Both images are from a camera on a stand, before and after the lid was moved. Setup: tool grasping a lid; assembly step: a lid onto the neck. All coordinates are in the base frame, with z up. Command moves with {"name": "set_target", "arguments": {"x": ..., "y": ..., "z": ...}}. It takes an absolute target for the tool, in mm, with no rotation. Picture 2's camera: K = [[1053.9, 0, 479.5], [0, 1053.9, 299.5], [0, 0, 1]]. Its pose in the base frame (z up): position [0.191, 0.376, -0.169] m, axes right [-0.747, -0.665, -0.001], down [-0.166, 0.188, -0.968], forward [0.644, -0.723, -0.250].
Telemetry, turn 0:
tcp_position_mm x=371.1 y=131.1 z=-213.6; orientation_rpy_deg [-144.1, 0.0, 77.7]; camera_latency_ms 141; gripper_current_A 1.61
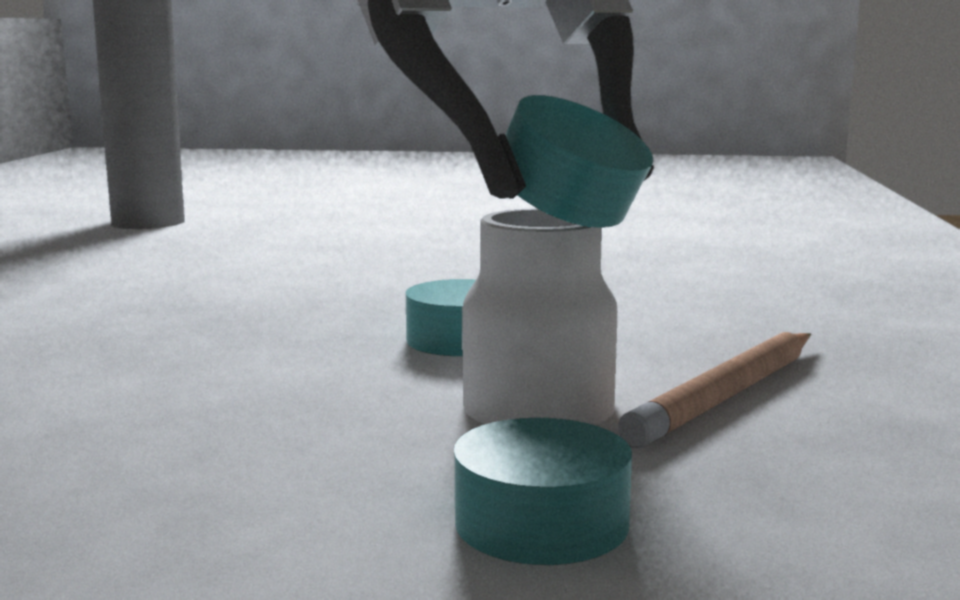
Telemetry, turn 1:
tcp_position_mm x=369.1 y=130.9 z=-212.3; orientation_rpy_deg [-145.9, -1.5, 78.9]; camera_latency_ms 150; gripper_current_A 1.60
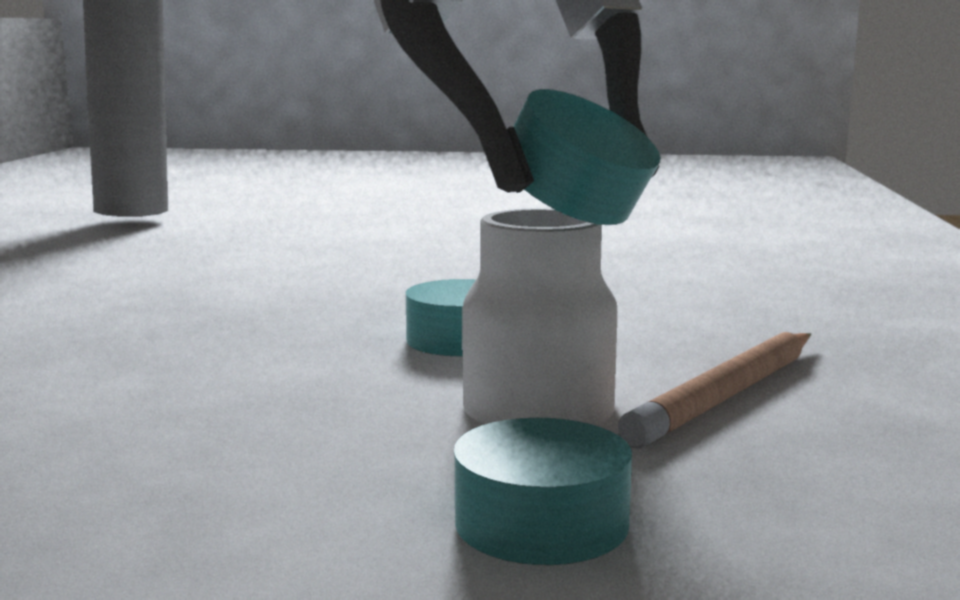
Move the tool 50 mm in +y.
{"name": "set_target", "arguments": {"x": 369.1, "y": 180.9, "z": -212.3}}

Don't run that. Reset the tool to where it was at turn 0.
{"name": "set_target", "arguments": {"x": 371.1, "y": 131.1, "z": -213.6}}
